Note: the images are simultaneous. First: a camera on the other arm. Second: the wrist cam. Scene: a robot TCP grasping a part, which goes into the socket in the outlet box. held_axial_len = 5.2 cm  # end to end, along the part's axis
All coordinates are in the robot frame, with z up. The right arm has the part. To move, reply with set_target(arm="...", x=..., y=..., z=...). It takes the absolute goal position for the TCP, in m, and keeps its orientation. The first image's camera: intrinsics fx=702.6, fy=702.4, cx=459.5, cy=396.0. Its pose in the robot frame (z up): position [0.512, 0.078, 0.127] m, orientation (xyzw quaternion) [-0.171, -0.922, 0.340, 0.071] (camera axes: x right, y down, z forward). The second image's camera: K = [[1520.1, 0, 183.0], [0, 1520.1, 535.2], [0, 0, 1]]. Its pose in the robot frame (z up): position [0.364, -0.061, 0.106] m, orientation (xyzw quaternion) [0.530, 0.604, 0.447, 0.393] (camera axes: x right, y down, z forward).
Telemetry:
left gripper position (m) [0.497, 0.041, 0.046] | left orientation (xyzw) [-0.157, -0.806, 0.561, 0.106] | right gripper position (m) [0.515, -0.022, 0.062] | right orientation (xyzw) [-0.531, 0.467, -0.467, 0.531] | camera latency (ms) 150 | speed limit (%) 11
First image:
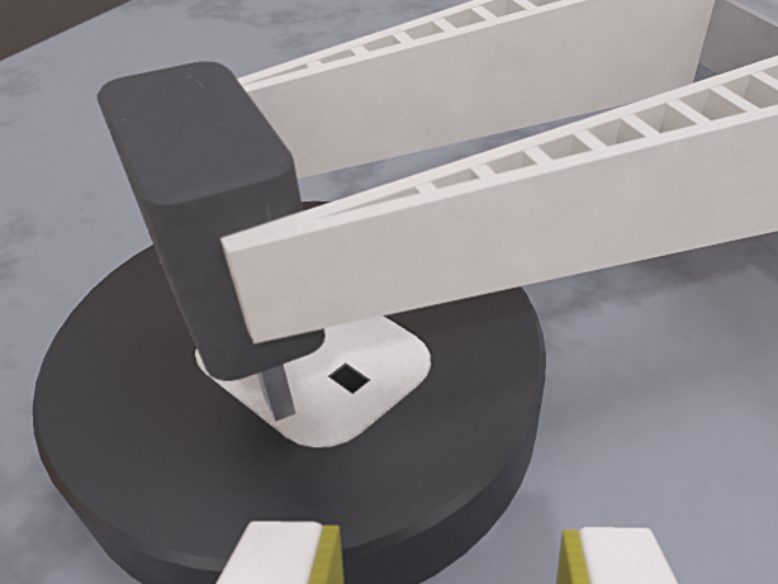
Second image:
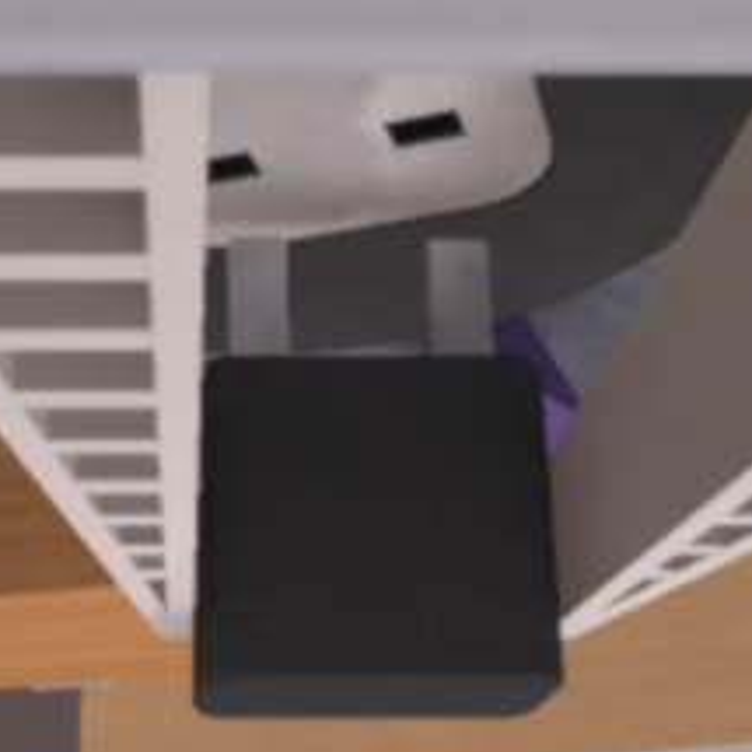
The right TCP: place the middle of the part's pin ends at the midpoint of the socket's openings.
set_target(arm="right", x=0.504, y=-0.028, z=0.057)
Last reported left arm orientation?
[-0.157, -0.806, 0.561, 0.106]
